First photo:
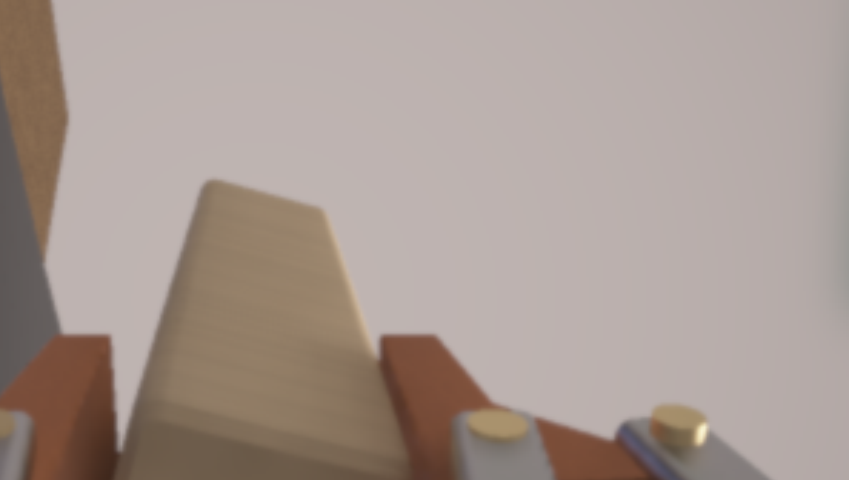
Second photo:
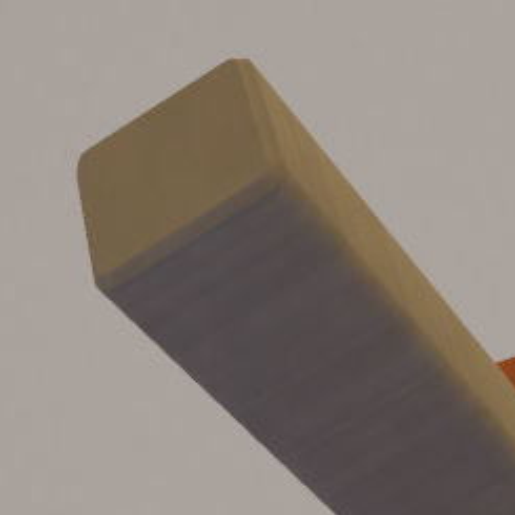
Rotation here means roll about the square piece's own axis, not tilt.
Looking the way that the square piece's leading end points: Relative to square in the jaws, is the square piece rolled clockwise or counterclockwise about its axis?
Clockwise

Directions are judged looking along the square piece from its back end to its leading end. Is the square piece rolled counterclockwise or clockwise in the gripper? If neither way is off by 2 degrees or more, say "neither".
Clockwise

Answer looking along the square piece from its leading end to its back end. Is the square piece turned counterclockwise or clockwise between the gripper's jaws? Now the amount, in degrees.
Counterclockwise, 16 degrees

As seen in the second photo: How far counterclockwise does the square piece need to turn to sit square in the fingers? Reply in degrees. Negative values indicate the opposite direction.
-16

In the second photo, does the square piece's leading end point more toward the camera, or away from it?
Toward
